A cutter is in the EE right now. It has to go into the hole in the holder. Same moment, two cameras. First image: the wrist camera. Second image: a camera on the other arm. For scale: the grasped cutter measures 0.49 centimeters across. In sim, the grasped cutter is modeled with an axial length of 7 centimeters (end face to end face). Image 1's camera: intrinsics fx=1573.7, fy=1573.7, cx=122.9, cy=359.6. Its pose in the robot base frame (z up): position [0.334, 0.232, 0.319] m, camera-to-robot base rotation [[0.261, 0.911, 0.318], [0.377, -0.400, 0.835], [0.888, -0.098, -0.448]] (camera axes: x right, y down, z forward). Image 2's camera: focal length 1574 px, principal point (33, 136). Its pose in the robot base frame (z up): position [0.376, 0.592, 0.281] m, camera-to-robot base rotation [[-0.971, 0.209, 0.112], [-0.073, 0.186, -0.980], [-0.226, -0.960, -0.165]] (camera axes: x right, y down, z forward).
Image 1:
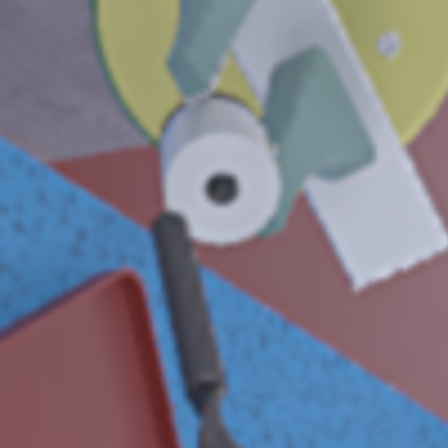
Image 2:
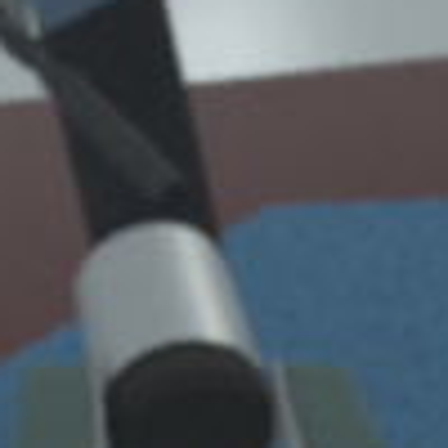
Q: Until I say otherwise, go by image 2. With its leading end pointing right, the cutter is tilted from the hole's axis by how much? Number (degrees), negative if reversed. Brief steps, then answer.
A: Leading end at (174, 197)
50 mm back along its center line: (17, 38)
If it were straight, that would be at (115, 10)
The difference has a component of 101.7 px left
At about 6.77 px/mm, that's 101.7 / 6.77 = 15.0 mm
Its back end leans asin(15.0 / 50) = 17° that way, so its leading end points right
Final answer: 17

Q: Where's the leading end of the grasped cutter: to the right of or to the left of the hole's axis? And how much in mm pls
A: 5.4 mm right

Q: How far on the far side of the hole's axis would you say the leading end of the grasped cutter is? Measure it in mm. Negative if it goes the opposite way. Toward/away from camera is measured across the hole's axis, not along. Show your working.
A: Image 2: leading end at (174, 197), hole at (151, 287)
Image 1: leading end at (168, 224), hole at (222, 189)
Let g be the gap along the axis, d the offset away from image 2's camera, and s the offset to the right in image 2
s ≈ 5.4 mm
In image 2 it looks 9.8 mm out along the axis: 0.62 g - 0.78 d + 0.02 s = 9.8
In image 1 it looks -7.5 mm across the axis (right is positive): -1.0 d + 0.02 s = -7.5
Solving: g = 25.2 mm, d = 7.6 mm
Final answer: 7.6
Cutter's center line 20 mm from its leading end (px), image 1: (191, 326)
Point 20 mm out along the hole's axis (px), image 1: (233, 236)
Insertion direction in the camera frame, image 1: [-0.02, -0.41, 0.91]
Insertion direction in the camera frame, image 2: [0.10, 0.52, -0.85]
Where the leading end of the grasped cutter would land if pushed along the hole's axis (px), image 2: (216, 326)
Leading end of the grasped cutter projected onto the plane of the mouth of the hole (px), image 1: (161, 165)
